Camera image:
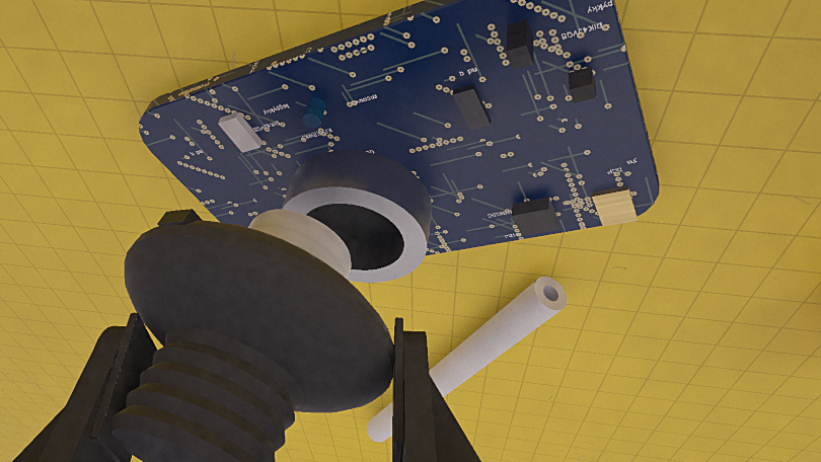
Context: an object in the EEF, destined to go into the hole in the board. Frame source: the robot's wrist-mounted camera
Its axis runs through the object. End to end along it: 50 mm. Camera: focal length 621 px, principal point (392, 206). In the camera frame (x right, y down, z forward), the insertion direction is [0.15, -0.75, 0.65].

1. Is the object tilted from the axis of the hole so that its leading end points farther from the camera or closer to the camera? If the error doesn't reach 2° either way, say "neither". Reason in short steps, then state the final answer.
If it were straight, the object would be seen about 55° from end-on
It's seen about 59° from end-on
Its back end leans 59 - 55 = 4° farther from the camera, so its leading end points closer to the camera
Final answer: closer

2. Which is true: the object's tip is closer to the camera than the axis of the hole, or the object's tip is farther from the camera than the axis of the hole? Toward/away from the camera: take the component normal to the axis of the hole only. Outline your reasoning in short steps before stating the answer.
Leading end at (302, 245), hole at (351, 238)
Gap along the axis ≈ 9.8 mm
Pushed straight in, it lands at (312, 212)
Its miss has a component of 15.6 px closer to the camera
Scale that way ≈ 2.58 px/mm
Offset = 15.6 / 2.58 = 6.0 mm
Final answer: closer

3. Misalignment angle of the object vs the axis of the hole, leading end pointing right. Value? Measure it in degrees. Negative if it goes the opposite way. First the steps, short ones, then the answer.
Leading end at (302, 245)
30 mm back along its center line: (238, 363)
If it were straight, that would be at (263, 368)
The difference has a component of 26.3 px left
At about 5.28 px/mm, that's 26.3 / 5.28 = 5.0 mm
Its back end leans asin(5.0 / 30) = 10° that way, so its leading end points right
Final answer: 10

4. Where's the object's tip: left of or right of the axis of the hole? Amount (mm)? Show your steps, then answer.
Leading end at (302, 245), hole at (351, 238)
Gap along the axis ≈ 9.8 mm
Pushed straight in, it lands at (312, 212)
Its miss has a component of 44.9 px left
Scale that way ≈ 4.25 px/mm
Offset = 44.9 / 4.25 = 10.6 mm
Final answer: 10.6 mm left

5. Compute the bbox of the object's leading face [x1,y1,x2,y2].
[255, 209, 350, 277]

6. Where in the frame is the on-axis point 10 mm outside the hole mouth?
(343, 272)
